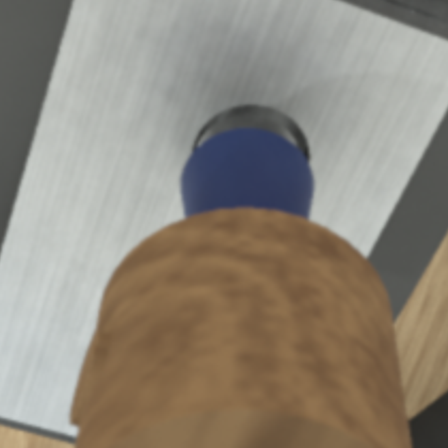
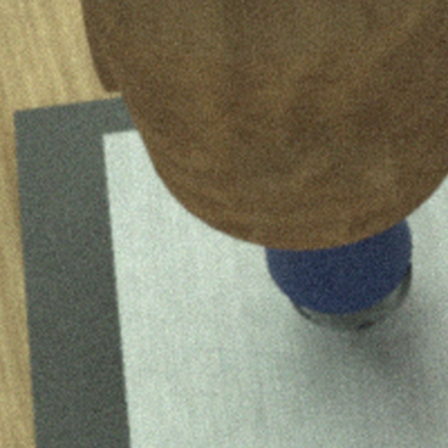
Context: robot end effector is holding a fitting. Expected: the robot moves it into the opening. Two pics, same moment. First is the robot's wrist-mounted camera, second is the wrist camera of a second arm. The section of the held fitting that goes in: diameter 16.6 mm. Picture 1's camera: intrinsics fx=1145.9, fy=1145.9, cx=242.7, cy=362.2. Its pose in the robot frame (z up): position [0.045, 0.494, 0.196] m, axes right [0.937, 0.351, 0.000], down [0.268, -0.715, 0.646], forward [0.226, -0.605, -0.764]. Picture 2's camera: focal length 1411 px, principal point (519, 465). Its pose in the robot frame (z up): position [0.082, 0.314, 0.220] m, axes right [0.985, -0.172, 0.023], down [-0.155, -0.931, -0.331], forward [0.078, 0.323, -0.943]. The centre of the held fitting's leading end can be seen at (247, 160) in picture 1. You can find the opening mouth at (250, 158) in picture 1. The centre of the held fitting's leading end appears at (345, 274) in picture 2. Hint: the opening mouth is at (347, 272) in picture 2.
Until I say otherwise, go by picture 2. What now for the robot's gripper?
It's lined up and straight, so slide it straight in.
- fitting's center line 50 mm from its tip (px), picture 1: (244, 369)
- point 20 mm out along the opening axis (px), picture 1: (251, 229)
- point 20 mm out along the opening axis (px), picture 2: (333, 201)
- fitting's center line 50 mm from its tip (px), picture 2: (298, 65)
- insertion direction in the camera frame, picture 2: [-0.02, 0.33, 0.94]
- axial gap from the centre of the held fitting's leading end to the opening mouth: 0.2 mm
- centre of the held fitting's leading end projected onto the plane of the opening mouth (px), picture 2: (345, 275)
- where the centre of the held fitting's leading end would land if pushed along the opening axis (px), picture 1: (247, 159)
